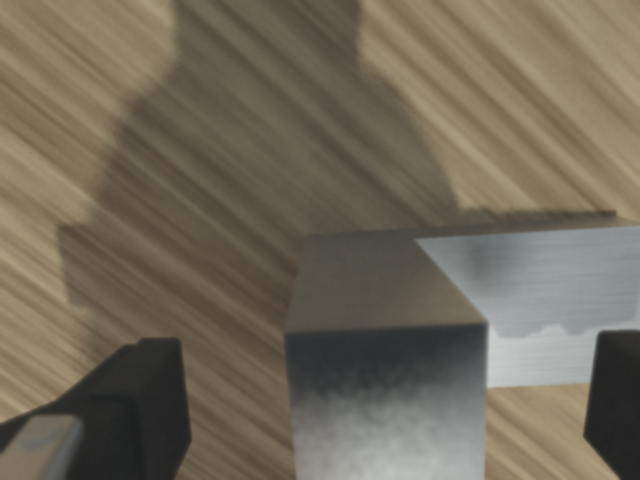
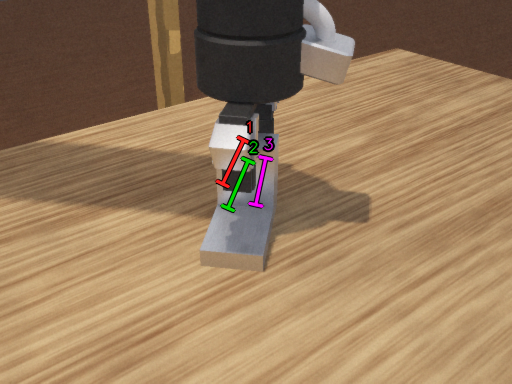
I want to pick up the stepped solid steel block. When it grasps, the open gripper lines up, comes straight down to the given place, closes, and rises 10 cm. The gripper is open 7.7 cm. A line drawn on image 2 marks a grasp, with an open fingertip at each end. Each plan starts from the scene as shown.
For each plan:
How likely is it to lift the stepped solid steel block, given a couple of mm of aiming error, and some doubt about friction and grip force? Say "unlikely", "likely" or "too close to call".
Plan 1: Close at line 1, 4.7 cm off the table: likely
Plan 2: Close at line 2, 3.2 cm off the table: likely
